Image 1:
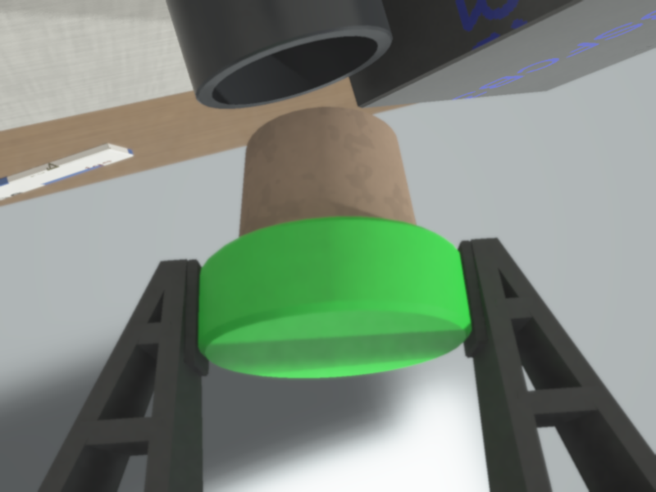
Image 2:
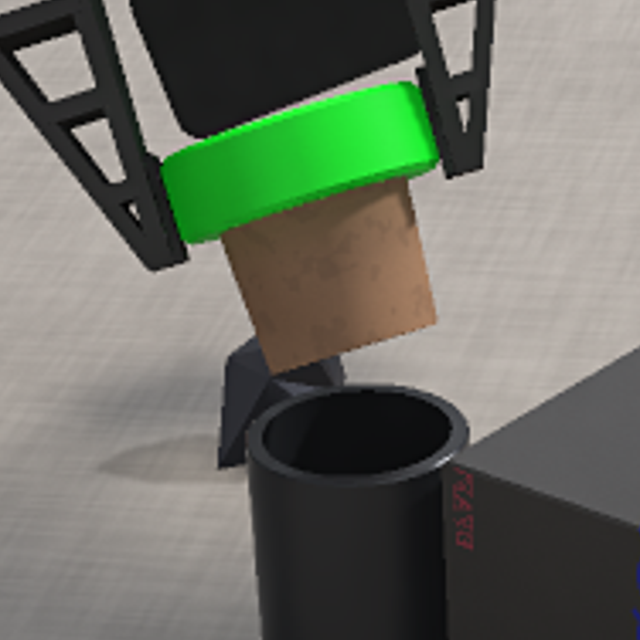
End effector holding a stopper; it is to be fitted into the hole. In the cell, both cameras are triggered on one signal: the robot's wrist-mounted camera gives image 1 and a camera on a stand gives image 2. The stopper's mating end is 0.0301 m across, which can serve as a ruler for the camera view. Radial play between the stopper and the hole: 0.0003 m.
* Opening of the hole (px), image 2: (356, 432)
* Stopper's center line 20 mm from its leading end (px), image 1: (329, 255)
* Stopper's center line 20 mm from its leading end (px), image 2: (317, 224)
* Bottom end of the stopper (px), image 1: (322, 153)
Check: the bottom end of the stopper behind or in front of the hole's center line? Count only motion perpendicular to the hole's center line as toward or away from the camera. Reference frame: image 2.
In front
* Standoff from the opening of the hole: 14.8 mm
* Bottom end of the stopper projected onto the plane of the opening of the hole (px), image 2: (360, 435)
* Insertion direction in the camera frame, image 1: [-0.29, -0.96, -0.02]
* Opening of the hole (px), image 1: (295, 73)
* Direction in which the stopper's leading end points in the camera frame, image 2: [0.29, 0.93, 0.21]
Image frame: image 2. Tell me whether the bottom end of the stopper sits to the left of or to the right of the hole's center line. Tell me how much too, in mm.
0.5 mm right
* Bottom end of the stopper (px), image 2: (354, 349)
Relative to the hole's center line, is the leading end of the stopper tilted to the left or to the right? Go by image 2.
Right
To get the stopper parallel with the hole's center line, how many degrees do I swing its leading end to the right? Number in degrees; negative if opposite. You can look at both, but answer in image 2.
-13
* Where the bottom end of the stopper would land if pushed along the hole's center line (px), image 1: (298, 74)
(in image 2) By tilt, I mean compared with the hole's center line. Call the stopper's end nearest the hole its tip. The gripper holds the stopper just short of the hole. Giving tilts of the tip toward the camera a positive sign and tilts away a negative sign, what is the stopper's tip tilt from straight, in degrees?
+25°
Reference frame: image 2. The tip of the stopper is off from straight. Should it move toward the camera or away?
away
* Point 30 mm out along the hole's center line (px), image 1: (344, 234)
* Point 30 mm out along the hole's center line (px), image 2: (346, 256)
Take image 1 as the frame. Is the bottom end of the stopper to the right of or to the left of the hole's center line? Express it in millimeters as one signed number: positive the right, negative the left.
0.4
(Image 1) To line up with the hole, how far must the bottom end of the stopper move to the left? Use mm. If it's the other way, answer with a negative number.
0.4
